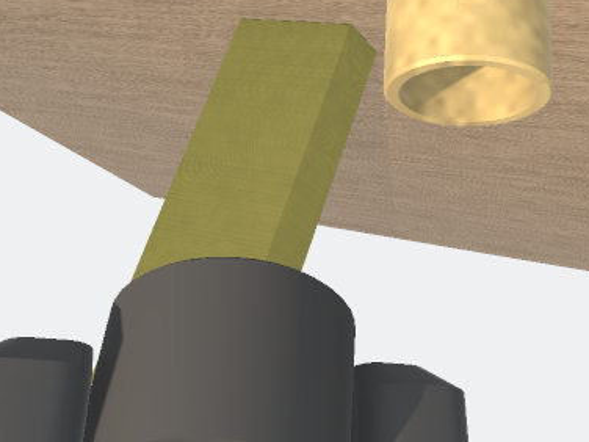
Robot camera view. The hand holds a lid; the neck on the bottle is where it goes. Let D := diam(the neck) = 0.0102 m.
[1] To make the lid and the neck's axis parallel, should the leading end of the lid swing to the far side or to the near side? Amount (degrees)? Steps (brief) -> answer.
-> If it were straight, the lid would be seen about 80° from end-on
It's seen about 59° from end-on
Its back end leans 80 - 59 = 21° to the near side, so its leading end points to the far side
=> Near side, 21°
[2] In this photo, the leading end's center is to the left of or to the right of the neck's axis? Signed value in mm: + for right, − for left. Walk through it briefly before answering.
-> Leading end at [235, 323], neck at [468, 95]
Gap along the axis ≈ 10.9 mm
Pushed straight on, it lands at [251, 168]
Its miss has a component of 210.3 px left
Scale that way ≈ 15.21 px/mm
Offset = 210.3 / 15.21 = 13.8 mm
=> -13.8
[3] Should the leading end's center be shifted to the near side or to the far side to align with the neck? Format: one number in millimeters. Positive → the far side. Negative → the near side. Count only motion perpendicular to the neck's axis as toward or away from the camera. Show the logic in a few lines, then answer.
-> Leading end at [235, 323], neck at [468, 95]
Gap along the axis ≈ 10.9 mm
Pushed straight on, it lands at [251, 168]
Its miss has a component of 82.6 px to the far side
Scale that way ≈ 5.49 px/mm
Offset = 82.6 / 5.49 = 15.0 mm
=> -15.0
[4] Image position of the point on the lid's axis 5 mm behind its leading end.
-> [225, 393]
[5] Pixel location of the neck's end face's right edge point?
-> [551, 100]
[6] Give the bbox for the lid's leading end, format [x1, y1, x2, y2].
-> [112, 253, 355, 381]
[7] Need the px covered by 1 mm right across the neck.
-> 16.5
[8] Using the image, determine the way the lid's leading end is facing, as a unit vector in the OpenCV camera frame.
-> [-0.05, -0.69, 0.72]
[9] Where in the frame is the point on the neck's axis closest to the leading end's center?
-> [468, 278]
